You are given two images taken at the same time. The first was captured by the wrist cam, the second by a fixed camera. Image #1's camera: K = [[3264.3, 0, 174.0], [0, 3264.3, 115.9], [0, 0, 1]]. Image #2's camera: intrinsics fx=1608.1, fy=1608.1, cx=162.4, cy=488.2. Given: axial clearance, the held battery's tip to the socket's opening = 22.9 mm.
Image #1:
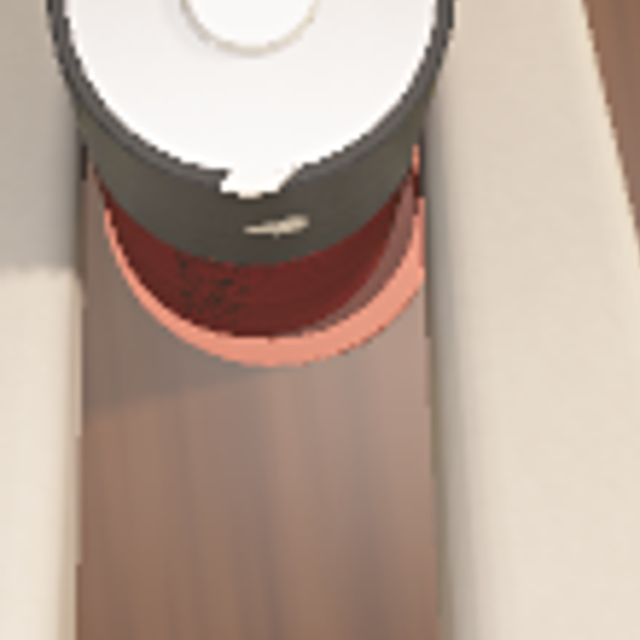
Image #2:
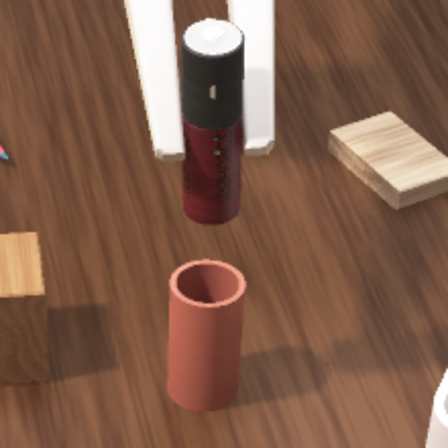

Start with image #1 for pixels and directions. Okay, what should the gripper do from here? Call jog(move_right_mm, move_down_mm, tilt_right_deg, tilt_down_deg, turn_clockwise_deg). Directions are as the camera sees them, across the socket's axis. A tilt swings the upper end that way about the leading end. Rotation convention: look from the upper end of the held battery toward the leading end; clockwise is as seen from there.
jog(0.2, -1.1, -2, 6, 0)

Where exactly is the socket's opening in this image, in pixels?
(274, 194)

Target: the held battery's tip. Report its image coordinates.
(252, 196)

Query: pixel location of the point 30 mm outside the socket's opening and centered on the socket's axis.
(250, 165)

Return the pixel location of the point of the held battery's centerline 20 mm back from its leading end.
(252, 130)

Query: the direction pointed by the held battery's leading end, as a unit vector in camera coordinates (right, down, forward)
[0.02, 0.17, 0.99]

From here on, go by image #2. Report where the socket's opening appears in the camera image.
(207, 283)

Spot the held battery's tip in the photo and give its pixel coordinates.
(211, 207)

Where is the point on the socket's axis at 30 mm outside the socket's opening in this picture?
(212, 185)

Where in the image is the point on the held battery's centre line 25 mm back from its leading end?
(212, 126)

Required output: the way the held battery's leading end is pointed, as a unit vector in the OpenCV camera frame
[0.02, 0.62, 0.78]

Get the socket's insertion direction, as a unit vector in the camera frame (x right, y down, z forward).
[-0.02, 0.70, 0.71]

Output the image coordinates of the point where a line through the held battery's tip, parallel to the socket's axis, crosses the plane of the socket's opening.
(208, 280)

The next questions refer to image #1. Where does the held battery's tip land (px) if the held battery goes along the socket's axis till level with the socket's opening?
(270, 214)
